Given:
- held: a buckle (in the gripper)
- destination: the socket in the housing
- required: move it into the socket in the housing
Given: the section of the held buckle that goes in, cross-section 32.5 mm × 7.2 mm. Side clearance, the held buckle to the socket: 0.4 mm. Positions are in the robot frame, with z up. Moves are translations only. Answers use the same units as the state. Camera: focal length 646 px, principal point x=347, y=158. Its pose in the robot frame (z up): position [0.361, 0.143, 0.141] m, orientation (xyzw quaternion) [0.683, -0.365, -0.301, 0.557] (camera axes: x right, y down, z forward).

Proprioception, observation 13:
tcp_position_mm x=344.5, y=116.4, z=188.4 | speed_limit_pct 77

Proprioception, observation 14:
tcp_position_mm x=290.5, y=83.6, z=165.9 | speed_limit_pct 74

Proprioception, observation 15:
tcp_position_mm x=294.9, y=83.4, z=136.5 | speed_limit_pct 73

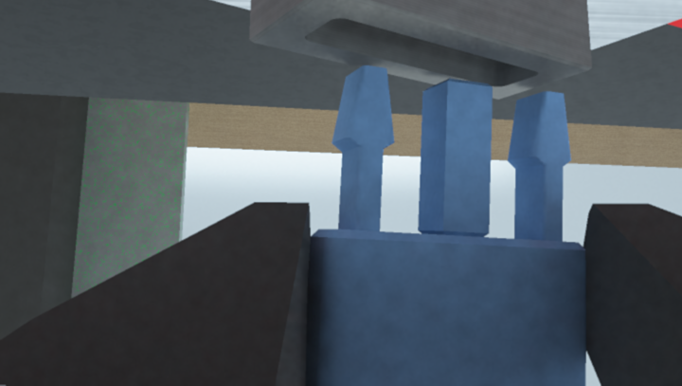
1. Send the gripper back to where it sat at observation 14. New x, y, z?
x=290.5, y=83.6, z=165.9
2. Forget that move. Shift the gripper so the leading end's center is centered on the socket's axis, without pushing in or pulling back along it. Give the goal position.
x=296.6, y=89.5, z=136.5
